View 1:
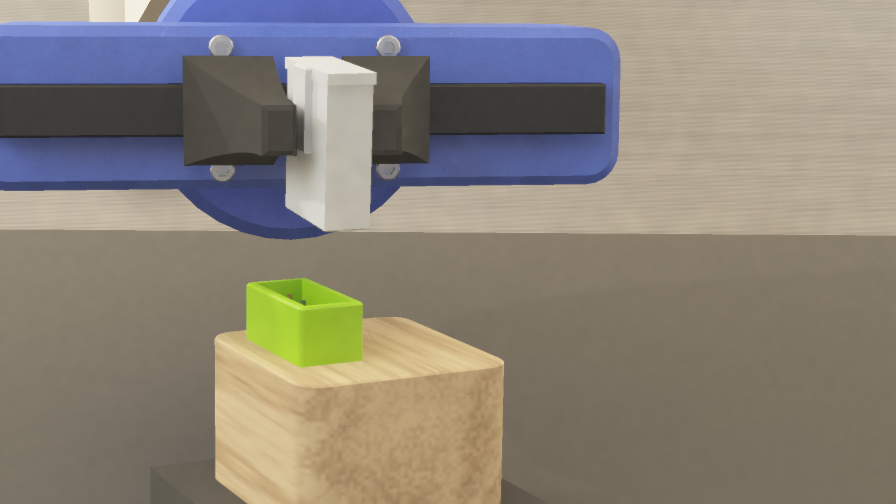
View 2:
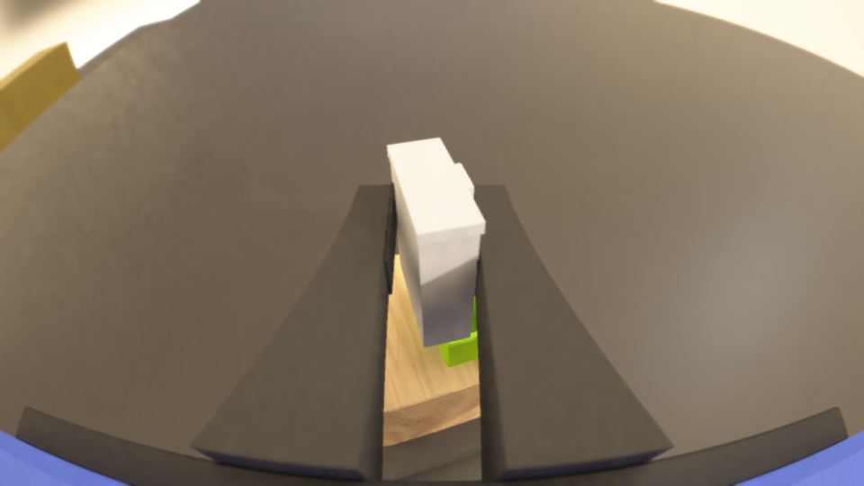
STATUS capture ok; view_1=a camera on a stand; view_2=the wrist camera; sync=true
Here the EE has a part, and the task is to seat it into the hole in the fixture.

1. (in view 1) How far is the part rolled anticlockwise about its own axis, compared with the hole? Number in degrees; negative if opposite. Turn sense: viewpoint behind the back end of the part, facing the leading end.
-5
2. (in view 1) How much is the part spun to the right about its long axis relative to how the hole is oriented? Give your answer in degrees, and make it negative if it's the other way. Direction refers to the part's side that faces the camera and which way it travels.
-5
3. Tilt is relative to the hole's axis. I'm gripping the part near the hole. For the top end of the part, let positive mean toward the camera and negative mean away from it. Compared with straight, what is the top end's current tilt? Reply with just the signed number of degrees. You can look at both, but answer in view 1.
3
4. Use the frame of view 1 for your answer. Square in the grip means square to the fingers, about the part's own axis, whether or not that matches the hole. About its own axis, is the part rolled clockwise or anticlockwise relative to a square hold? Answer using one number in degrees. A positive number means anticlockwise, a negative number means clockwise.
14
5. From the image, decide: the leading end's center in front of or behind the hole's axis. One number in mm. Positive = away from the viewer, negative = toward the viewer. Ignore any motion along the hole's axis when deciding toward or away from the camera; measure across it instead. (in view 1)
9.8
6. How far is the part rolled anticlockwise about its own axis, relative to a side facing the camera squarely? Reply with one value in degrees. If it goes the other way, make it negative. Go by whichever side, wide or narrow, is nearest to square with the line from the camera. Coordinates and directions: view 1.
20
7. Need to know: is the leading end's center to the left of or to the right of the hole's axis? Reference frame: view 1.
right
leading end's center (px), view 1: (326, 218)
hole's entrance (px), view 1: (303, 292)
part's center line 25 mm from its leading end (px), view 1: (329, 81)
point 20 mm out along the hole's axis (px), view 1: (303, 180)
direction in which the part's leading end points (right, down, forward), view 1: [-0.04, 0.97, 0.23]
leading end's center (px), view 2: (432, 299)
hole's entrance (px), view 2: (454, 294)
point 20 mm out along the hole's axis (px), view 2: (458, 233)
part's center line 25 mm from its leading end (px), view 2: (430, 195)
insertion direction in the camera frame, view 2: [0.01, 0.68, 0.74]
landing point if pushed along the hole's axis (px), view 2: (432, 329)
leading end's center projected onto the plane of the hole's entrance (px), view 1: (326, 281)
